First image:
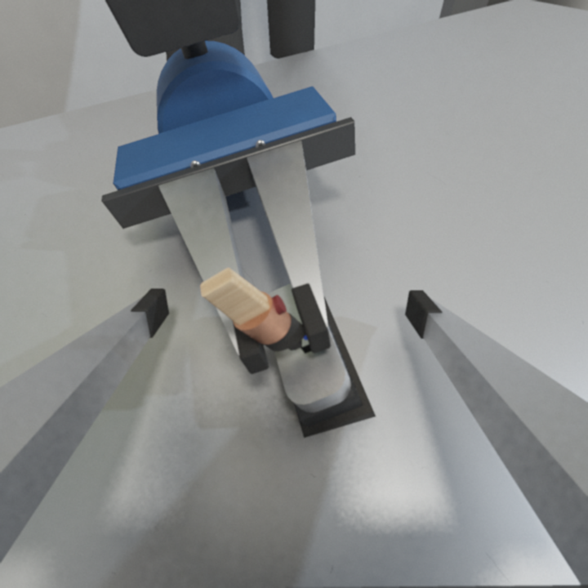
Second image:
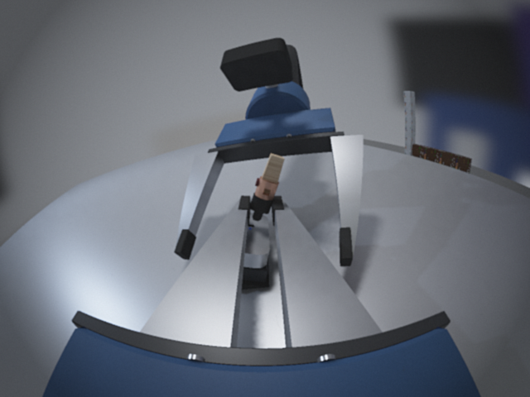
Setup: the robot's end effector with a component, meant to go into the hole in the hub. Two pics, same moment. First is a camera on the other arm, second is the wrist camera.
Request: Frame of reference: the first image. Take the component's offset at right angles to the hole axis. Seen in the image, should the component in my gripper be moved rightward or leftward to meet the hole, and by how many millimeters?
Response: Rightward, 2.9 mm
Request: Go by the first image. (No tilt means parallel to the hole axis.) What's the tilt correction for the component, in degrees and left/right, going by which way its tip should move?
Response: 8.2° left
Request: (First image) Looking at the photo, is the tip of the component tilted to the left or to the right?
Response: To the right.
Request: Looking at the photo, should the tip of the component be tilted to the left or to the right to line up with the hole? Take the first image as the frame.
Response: To the left.
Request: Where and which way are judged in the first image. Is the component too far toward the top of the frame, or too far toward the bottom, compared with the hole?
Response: Too far toward the bottom
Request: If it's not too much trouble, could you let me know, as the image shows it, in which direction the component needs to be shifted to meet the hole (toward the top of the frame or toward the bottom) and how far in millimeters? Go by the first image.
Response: Toward the top of the frame, 1.2 mm
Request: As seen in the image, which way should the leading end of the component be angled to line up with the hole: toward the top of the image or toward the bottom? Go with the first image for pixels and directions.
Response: bottom
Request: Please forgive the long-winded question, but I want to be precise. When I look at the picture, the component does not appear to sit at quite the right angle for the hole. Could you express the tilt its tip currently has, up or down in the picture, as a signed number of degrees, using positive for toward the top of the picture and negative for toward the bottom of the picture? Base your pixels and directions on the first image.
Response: +3.2°
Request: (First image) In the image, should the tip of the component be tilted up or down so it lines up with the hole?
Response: down
